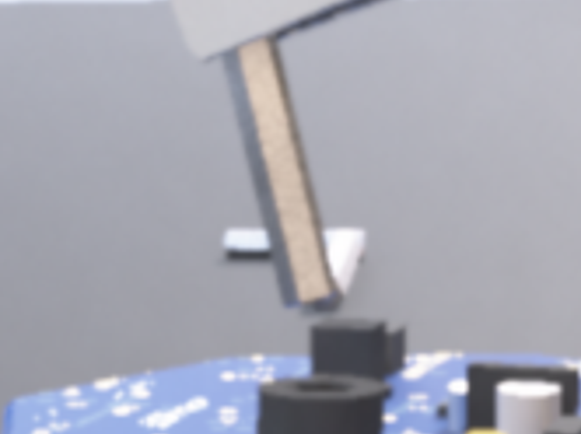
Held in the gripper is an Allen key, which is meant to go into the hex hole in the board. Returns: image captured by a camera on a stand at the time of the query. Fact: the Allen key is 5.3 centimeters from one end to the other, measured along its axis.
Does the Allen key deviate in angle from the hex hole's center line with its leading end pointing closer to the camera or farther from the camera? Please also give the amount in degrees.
5° closer

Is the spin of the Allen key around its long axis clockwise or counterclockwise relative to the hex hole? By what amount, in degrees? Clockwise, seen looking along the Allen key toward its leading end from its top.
Hard to tell from this view: probably between 22° clockwise and 7° counterclockwise. I'd look again from closer, or from another side.

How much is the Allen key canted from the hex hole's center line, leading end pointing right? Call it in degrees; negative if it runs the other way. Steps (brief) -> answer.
Leading end at (311, 301)
20 mm back along its center line: (254, 71)
If it were straight, that would be at (314, 63)
The difference has a component of 60.2 px left
At about 11.99 px/mm, that's 60.2 / 11.99 = 5.0 mm
Its top leans asin(5.0 / 20) = 14° that way, so its leading end points right
=> 14

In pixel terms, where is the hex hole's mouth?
(320, 386)

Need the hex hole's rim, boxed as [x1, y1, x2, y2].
[290, 381, 351, 391]

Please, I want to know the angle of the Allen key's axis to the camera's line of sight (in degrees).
87

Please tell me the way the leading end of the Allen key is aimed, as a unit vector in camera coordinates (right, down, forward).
[0.25, 0.96, 0.13]

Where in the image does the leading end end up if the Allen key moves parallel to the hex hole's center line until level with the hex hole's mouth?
(310, 384)

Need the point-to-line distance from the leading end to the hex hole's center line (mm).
1.2
